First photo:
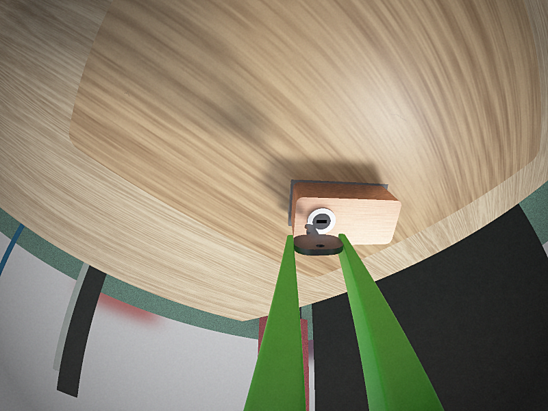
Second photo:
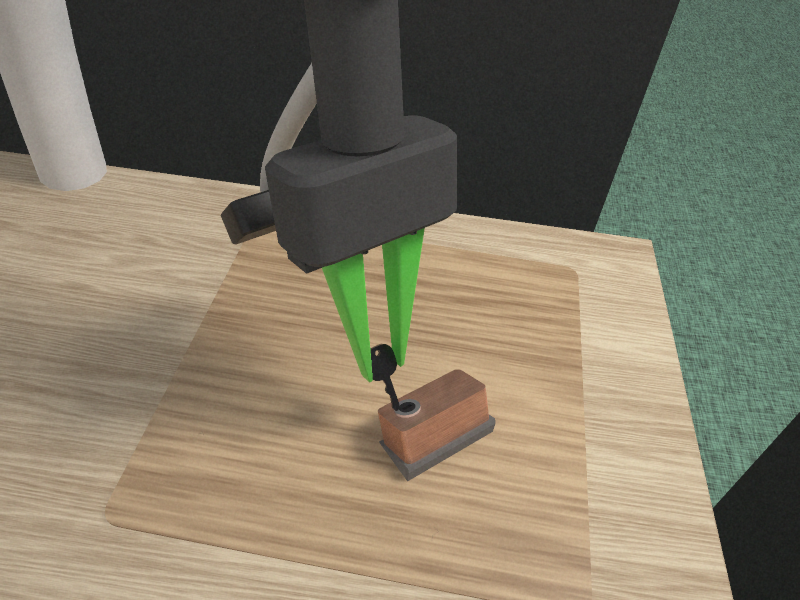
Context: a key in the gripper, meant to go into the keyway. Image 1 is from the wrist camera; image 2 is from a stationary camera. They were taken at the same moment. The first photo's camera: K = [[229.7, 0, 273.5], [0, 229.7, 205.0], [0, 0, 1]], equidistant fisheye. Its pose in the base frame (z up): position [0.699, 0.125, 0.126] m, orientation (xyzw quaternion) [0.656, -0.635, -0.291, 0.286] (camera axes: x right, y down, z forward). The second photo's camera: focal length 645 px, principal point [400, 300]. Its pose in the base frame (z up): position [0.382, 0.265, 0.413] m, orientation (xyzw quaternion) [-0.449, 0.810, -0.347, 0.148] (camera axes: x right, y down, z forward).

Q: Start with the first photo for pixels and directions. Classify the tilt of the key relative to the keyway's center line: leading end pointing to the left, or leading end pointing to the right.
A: left
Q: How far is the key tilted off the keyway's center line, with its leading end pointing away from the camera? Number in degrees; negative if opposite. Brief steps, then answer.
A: Leading end at [308, 225]
30 mm back along its center line: [315, 239]
If it were straight, that would be at [314, 253]
The difference has a component of 12.0 px nearer to the camera
At about 1.54 px/mm, that's 12.0 / 1.54 = 7.8 mm
Its tail end leans asin(7.8 / 30) = 15° that way, so its leading end points further from the camera
=> +15
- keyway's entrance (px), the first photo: [321, 221]
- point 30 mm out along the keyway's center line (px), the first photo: [331, 248]
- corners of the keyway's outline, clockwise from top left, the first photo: [316, 219], [327, 219], [326, 223], [316, 223]
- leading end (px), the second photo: [396, 410]
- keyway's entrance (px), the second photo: [407, 407]
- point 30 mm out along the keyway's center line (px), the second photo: [400, 371]
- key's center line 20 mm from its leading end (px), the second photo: [387, 384]
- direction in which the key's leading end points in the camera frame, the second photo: [0.31, 0.93, 0.22]
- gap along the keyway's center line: 2.7 mm
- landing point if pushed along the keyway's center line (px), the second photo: [397, 413]
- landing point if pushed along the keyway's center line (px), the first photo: [307, 223]
